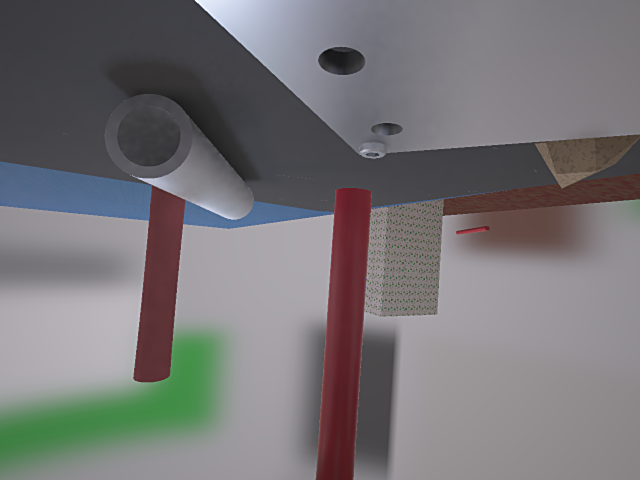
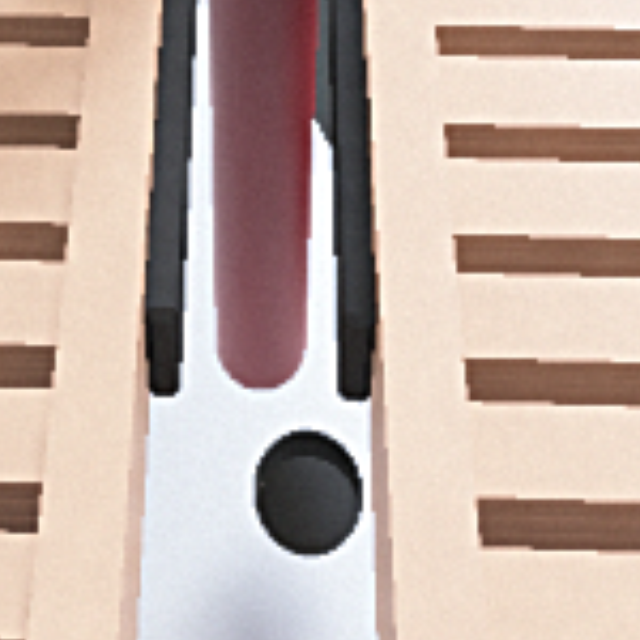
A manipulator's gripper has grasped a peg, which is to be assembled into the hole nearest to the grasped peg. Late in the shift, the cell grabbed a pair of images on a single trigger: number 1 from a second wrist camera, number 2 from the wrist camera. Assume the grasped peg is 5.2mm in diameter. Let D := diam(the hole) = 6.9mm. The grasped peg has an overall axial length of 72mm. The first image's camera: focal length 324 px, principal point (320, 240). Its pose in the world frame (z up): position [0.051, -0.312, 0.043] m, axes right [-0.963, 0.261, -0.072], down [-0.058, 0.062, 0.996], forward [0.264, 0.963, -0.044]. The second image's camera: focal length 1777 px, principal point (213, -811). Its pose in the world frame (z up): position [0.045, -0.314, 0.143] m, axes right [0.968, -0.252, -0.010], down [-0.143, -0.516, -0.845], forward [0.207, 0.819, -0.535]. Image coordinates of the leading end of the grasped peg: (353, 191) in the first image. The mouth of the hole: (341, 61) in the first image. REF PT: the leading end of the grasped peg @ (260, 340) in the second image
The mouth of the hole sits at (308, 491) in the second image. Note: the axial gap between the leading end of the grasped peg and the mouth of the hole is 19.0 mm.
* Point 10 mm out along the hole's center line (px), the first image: (336, 129)
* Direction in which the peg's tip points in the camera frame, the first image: [0.07, -1.00, 0.04]
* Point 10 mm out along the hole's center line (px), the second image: (311, 415)
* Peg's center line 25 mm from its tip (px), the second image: (262, 86)
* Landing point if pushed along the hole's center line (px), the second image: (259, 491)
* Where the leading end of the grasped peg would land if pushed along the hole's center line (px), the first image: (362, 63)
